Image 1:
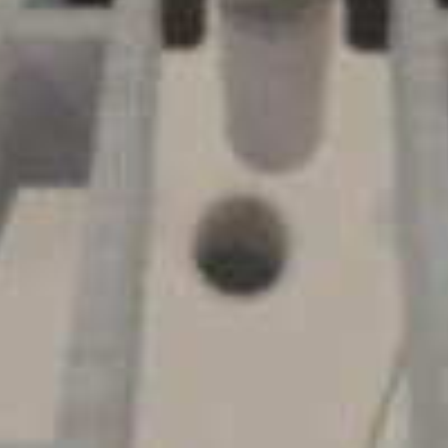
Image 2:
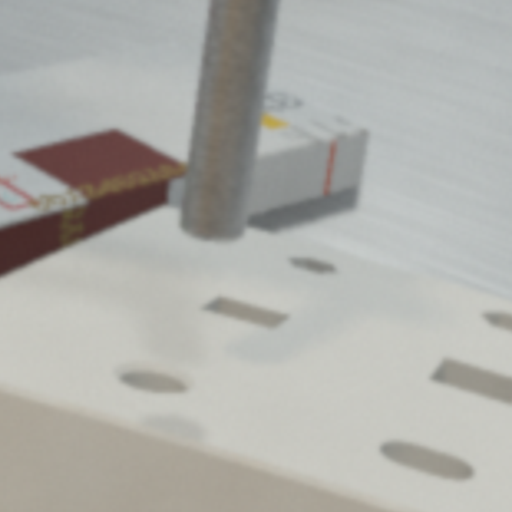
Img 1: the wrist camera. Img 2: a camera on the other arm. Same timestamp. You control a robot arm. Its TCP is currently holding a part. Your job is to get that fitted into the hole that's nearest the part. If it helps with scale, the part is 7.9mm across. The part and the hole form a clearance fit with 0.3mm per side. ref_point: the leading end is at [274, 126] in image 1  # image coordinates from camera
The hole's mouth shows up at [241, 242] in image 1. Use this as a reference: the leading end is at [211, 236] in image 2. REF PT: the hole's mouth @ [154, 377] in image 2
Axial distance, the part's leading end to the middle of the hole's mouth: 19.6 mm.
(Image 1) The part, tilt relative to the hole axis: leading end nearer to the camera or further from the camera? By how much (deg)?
further, 3°
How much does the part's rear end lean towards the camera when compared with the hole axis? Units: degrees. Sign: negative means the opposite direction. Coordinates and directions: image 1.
3
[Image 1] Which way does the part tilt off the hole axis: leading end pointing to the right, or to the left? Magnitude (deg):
right, 3°
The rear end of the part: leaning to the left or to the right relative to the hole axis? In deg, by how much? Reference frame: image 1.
left, 3°
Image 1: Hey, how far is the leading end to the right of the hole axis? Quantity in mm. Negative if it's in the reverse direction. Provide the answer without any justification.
1.2
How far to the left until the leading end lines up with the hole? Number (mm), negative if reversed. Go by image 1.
1.2
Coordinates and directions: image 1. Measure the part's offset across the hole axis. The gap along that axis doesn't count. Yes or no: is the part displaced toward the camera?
No
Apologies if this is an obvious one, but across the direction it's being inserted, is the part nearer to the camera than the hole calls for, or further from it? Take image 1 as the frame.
further
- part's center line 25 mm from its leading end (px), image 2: [240, 28]
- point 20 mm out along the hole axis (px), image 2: [180, 224]
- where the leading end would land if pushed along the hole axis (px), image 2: [183, 386]
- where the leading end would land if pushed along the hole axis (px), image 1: [262, 198]
